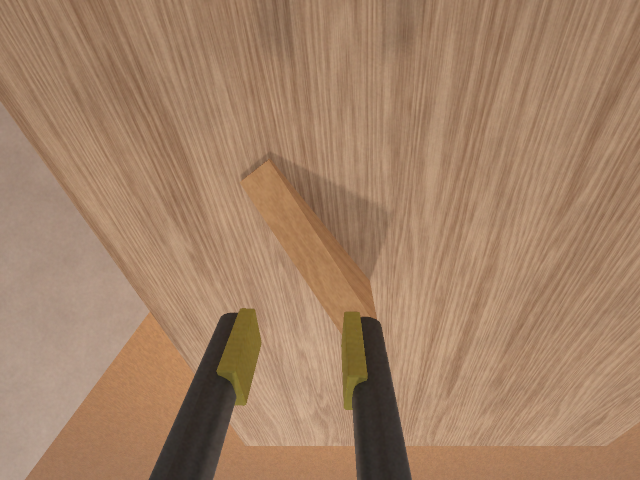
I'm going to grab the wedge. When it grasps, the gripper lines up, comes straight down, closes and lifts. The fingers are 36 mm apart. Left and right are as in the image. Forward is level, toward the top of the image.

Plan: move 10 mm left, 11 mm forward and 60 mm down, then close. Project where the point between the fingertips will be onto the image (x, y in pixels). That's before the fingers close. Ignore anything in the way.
[292, 232]

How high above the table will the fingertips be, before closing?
18 mm

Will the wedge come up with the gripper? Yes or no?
No
